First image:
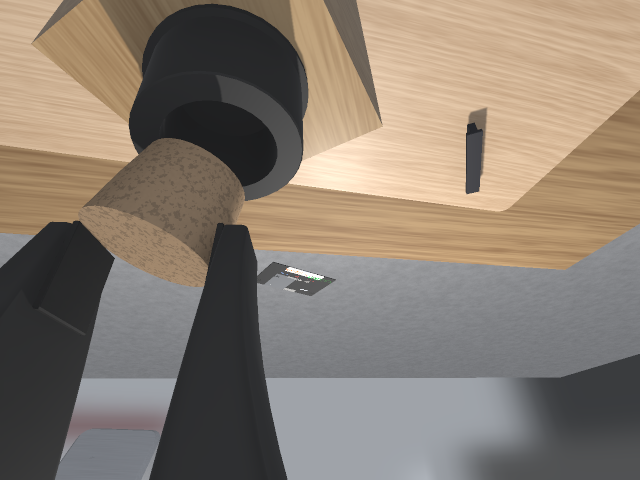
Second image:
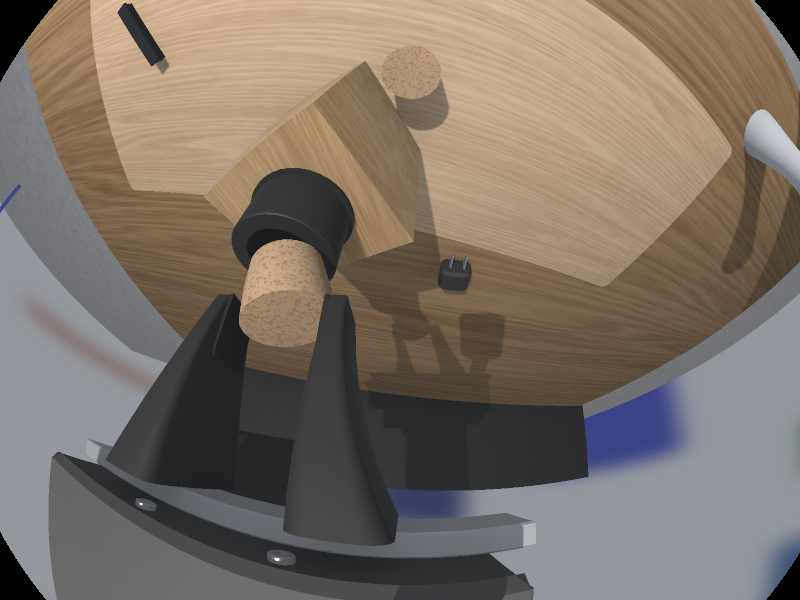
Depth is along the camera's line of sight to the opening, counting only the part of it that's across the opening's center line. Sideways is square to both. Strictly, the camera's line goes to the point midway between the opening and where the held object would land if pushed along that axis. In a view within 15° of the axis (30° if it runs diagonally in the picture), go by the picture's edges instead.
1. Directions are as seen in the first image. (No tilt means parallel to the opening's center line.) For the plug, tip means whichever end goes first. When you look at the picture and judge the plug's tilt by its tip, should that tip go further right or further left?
The tip should go further left.

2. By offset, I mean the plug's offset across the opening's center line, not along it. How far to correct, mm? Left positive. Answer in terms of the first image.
-4.5 mm

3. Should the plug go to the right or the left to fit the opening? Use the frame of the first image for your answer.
It should go to the right.

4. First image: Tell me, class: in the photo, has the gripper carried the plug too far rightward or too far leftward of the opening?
It has carried it too far leftward.

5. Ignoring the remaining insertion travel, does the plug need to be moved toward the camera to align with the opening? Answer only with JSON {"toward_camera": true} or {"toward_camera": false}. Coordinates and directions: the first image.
{"toward_camera": true}
